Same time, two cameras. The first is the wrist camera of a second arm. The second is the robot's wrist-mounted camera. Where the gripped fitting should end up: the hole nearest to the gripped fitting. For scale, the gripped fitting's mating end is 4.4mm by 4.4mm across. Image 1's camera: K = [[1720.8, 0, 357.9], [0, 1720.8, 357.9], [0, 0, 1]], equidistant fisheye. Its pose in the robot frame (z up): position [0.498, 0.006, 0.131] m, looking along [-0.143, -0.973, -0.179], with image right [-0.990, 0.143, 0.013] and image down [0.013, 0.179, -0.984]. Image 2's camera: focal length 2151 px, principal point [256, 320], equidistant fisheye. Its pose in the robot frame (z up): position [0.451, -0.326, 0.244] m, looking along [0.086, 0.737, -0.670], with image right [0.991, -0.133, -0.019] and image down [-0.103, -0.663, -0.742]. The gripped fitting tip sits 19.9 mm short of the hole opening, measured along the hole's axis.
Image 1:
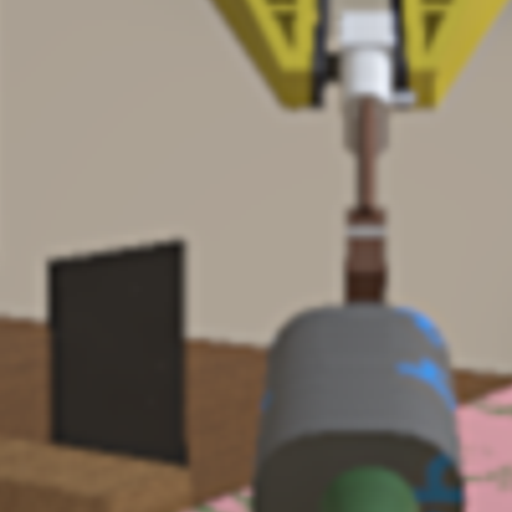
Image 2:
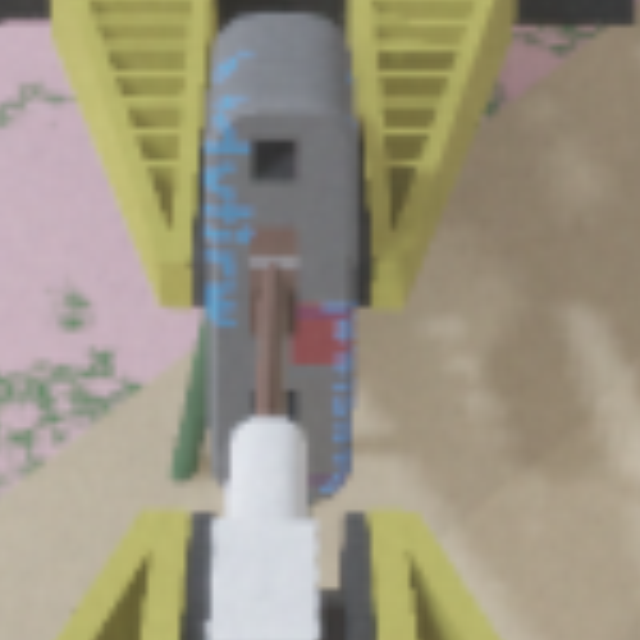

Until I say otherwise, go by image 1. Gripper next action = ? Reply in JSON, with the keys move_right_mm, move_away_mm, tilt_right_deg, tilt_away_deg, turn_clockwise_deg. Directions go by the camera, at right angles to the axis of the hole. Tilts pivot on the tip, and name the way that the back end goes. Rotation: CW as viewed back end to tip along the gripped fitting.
{"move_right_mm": 0.0, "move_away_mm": 0.0, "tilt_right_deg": 0, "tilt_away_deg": 5, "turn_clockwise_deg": 0}
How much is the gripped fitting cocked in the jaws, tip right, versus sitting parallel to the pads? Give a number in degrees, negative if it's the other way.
-0.3
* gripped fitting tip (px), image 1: [365, 291]
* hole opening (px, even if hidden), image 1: [366, 370]
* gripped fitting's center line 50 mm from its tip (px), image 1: [366, 118]
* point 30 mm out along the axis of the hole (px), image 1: [365, 257]
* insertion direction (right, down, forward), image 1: [0.00, 0.40, -0.92]
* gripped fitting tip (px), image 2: [274, 245]
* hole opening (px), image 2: [274, 161]
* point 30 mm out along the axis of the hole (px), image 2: [273, 294]
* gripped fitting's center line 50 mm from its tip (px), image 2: [268, 485]
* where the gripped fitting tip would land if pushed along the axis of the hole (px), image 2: [274, 161]
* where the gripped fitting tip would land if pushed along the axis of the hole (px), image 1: [366, 370]
